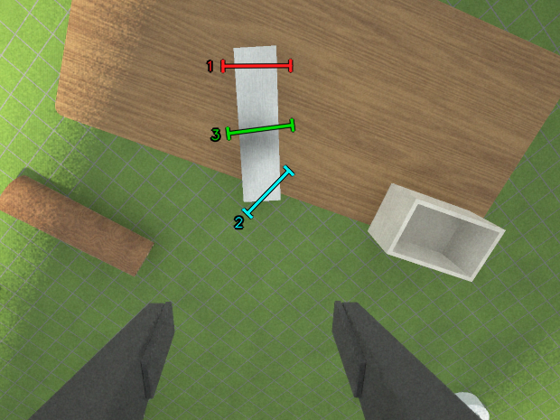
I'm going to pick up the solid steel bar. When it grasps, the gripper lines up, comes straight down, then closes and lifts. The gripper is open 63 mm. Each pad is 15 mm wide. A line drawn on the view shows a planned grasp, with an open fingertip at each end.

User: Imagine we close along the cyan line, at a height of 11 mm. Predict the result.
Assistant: It slips out as the fingers close.
